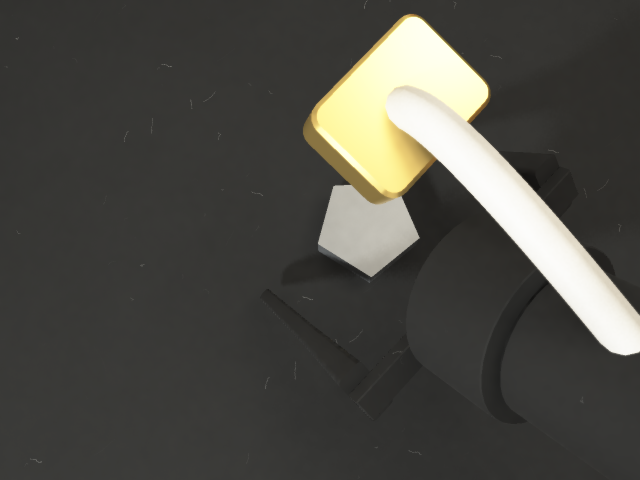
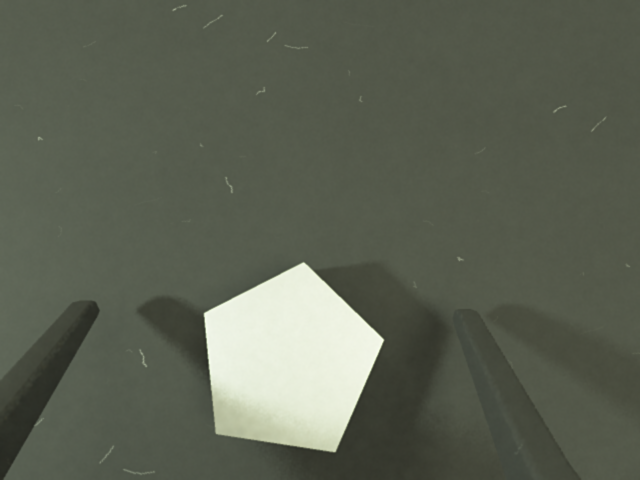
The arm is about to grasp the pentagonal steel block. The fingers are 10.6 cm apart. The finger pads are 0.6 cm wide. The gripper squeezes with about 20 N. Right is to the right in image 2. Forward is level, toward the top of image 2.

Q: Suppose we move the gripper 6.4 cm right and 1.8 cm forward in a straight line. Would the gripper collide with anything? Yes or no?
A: Yes
